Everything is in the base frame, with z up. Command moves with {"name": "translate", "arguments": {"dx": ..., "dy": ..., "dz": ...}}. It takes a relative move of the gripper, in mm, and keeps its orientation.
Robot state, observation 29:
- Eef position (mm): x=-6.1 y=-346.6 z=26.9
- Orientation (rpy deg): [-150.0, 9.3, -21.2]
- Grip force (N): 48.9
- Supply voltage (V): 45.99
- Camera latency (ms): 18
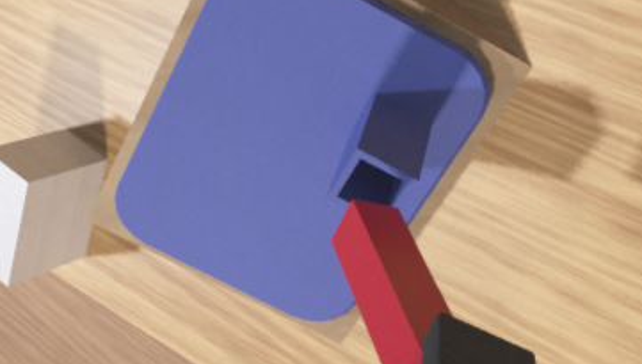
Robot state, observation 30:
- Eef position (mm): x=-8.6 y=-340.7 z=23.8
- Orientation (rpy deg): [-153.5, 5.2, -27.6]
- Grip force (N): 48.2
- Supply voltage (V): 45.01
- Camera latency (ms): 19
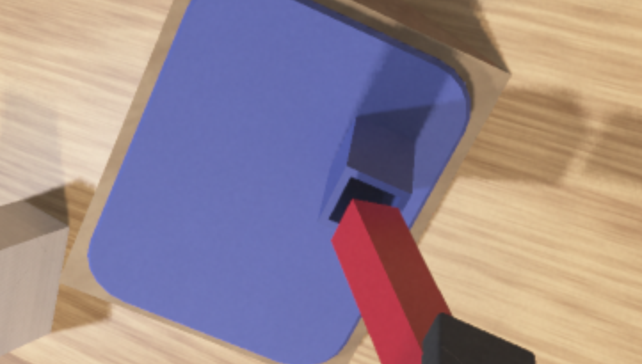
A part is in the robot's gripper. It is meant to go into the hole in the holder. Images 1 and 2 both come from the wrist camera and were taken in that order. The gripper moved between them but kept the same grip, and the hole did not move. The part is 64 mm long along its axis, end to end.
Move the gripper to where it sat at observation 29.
{"name": "translate", "arguments": {"dx": 2.5, "dy": -5.9, "dz": 3.1}}
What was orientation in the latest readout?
[-153.5, 5.2, -27.6]
